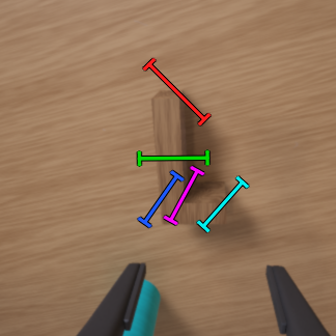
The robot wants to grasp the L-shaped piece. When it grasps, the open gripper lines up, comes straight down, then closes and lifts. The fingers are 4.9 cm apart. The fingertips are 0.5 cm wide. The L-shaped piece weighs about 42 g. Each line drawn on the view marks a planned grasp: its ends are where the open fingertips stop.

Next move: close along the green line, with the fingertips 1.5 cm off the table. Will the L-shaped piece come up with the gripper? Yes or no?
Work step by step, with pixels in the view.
Open fingertips: [139, 158] and [207, 157]
Way in: clear.
The fingers overlap it by 2.0 cm from their tips.
Width at the pads: 1.6 cm
Once gripped, the pads press on it head-on.
Weight: about 42 g
Center of mass: [181, 168], 0.9 cm horizontally from the middle of where it's gripped
The pads can hold that.
Answer: Yes
